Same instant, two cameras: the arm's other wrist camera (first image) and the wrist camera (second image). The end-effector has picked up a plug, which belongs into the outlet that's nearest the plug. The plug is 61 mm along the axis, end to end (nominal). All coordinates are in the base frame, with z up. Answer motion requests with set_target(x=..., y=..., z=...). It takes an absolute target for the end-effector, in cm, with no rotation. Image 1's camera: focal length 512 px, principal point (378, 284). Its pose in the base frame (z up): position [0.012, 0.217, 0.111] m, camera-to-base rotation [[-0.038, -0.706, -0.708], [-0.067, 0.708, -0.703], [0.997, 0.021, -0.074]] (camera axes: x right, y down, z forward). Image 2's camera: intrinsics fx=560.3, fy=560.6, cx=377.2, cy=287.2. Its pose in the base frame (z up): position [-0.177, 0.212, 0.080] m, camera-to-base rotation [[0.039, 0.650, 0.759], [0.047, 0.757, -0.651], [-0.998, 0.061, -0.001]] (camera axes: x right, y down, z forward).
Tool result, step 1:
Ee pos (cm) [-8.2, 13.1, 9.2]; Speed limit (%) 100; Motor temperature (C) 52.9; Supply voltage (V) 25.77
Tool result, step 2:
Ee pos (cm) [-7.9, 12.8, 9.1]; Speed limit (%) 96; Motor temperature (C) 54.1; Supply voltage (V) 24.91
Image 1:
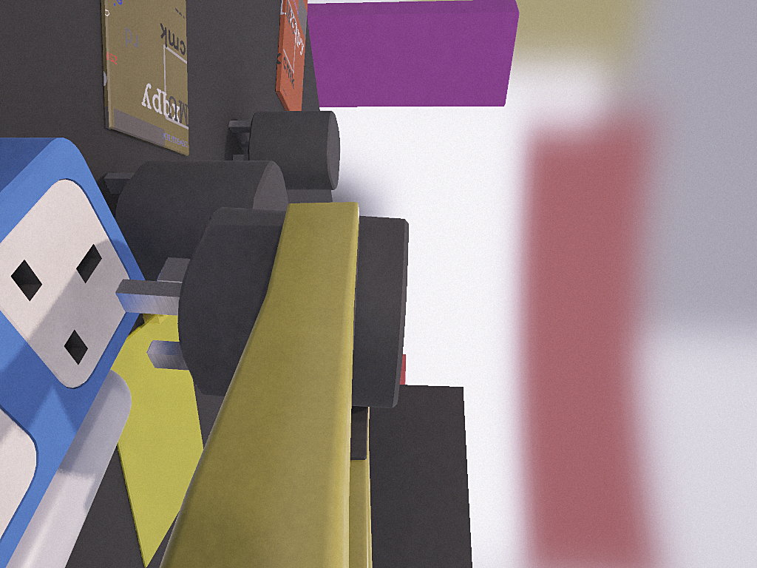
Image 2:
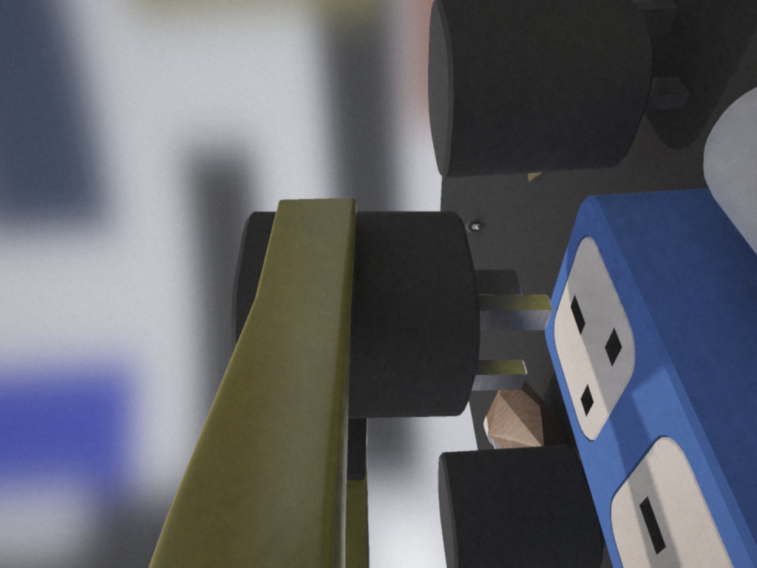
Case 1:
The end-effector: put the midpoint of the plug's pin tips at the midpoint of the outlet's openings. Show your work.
Now at [-7.9, 12.8, 9.1]
Move by [0.7, 0.4, -1.5]
x: -7.9 + 0.7 = -7.2
y: 12.8 + 0.4 = 13.2
z: 9.1 - 1.5 = 7.6
So: set_target(x=-7.2, y=13.2, z=7.6)
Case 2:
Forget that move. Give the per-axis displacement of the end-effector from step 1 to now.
[0.3, -0.3, -0.1]
